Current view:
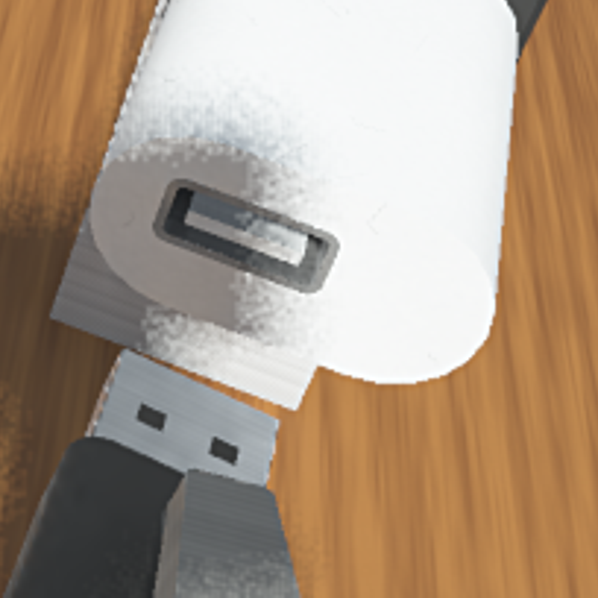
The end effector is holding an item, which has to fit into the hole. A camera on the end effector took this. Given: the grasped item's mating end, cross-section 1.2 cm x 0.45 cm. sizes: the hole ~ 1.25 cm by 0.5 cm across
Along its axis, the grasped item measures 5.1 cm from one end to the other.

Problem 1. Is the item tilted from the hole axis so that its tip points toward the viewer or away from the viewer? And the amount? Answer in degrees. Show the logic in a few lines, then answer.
If it were straight, the item would be seen about 45° from end-on
It's seen about 39° from end-on
Its rear end leans 45 - 39 = 6° toward the viewer, so its tip points away from the viewer
Final answer: away, 6 deg

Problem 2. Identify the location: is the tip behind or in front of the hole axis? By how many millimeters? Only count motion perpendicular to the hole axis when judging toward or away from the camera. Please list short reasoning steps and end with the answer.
Tip at (190, 405), hole at (245, 236)
Gap along the axis ≈ 18.2 mm
Pushed straight in, it lands at (237, 240)
Its miss has a component of 5.8 px away from the viewer
Scale that way ≈ 9.92 px/mm
Offset = 5.8 / 9.92 = 0.6 mm
Final answer: behind, 0.6 mm

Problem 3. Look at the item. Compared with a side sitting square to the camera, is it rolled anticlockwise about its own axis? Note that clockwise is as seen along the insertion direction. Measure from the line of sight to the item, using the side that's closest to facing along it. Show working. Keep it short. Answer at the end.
Across its tip, its midline runs from (112, 369) to (269, 441)
Square to the camera, that would run from (108, 379) to (273, 431)
So it's rolled about 9° clockwise
Final answer: no
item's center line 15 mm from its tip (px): (147, 554)
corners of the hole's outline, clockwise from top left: (178, 184), (331, 241), (311, 287), (161, 231)
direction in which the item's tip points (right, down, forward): [0.20, -0.37, 0.91]
